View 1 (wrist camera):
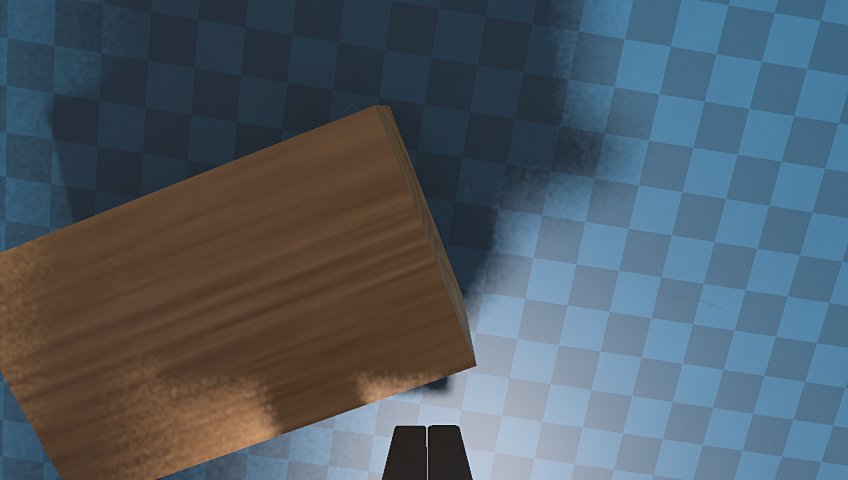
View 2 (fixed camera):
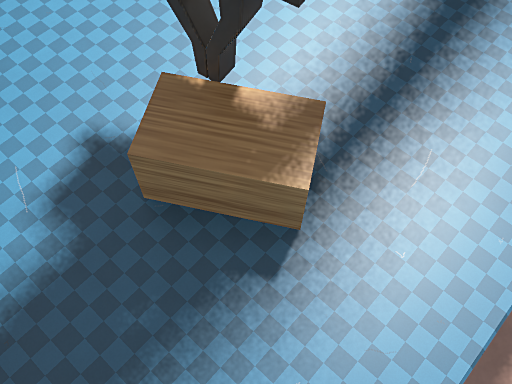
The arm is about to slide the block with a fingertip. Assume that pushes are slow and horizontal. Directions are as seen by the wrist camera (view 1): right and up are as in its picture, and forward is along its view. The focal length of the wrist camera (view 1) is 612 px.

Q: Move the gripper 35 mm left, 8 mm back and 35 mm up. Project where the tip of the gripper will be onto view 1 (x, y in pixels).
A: (288, 327)

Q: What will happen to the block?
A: It slides along with almost no turn.

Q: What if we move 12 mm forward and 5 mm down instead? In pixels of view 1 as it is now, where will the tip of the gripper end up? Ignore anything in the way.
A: (426, 459)

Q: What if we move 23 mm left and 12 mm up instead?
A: (339, 412)
